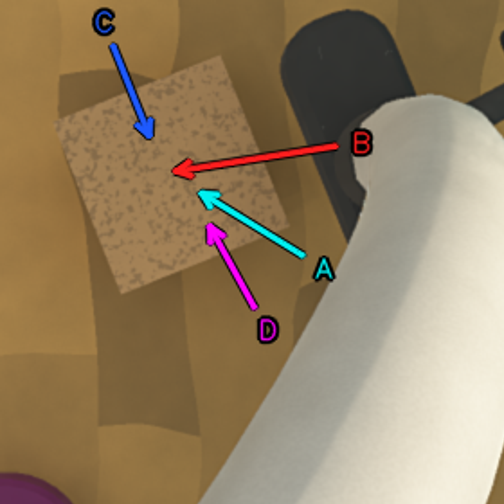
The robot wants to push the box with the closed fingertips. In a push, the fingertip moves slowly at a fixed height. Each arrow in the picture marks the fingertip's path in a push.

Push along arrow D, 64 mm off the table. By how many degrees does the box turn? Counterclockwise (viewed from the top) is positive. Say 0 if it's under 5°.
0
